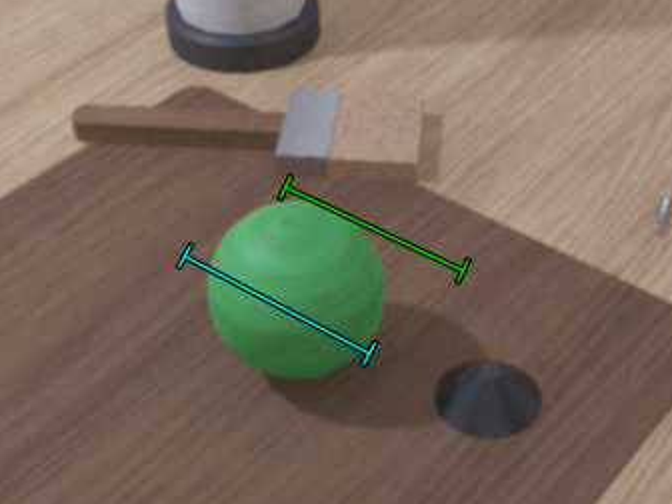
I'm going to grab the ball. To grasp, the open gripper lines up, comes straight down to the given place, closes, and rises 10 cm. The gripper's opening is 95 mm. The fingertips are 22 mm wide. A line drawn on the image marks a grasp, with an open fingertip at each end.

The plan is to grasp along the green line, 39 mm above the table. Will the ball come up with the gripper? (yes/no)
no
